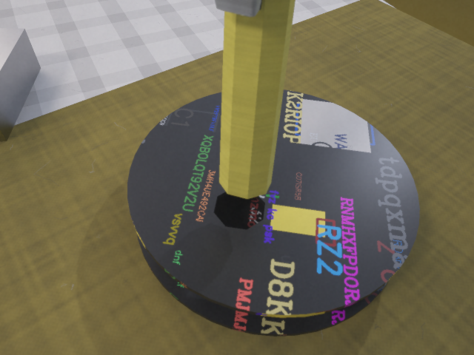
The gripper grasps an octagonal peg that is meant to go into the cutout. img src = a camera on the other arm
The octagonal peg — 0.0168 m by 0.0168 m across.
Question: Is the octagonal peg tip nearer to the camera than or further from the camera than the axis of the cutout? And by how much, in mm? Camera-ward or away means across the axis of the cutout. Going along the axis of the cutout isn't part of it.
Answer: nearer, 0.1 mm
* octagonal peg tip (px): (245, 182)

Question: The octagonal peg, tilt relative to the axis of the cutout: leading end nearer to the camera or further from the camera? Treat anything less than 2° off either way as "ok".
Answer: nearer
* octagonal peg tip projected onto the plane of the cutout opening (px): (242, 208)
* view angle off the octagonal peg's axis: 53°
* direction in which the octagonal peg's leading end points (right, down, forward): [-0.05, 0.80, 0.60]
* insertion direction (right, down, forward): [-0.04, 0.64, 0.76]
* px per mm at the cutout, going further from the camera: 2.1
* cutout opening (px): (239, 207)

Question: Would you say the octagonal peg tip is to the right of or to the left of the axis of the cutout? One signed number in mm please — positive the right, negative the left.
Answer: +1.2

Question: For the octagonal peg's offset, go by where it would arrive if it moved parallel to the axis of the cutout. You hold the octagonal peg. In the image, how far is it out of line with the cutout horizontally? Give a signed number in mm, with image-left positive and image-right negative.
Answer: -1.2 mm
